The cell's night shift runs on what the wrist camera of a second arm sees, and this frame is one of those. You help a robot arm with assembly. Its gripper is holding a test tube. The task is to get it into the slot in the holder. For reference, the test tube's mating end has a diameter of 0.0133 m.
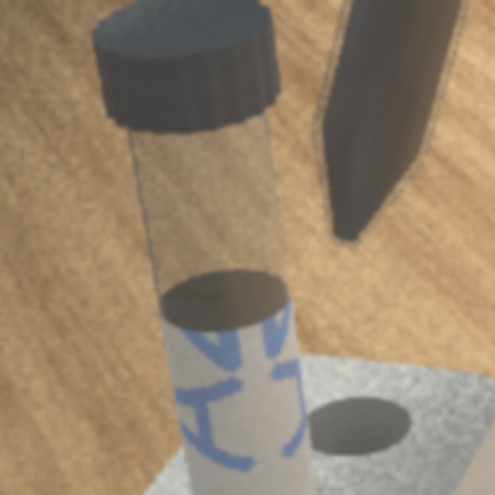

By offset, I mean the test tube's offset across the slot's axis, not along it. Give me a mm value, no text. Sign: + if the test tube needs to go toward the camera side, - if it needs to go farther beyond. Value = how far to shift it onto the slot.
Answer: 1.4

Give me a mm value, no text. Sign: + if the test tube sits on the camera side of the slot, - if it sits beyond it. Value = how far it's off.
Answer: -1.4

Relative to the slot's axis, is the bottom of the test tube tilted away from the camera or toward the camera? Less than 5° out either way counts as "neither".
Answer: neither

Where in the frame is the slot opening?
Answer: [355, 425]

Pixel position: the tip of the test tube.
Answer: [343, 242]

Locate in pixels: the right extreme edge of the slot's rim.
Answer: [412, 419]

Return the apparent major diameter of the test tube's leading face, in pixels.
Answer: 29 px

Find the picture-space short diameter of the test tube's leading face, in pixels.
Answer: 12 px

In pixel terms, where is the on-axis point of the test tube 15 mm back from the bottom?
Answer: [375, 120]

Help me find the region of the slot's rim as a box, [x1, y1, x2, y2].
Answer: [298, 396, 412, 456]

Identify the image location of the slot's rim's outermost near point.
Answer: [358, 456]

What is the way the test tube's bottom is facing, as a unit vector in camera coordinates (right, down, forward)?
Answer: [-0.26, 0.78, 0.57]

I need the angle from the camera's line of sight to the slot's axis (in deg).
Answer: 59°

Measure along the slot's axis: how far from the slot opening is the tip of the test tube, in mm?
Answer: 23.9 mm

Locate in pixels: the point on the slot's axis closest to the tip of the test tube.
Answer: [335, 248]

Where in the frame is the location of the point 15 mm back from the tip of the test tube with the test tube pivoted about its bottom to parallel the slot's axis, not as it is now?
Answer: [329, 118]

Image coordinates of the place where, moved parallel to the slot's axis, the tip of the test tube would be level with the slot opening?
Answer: [362, 419]
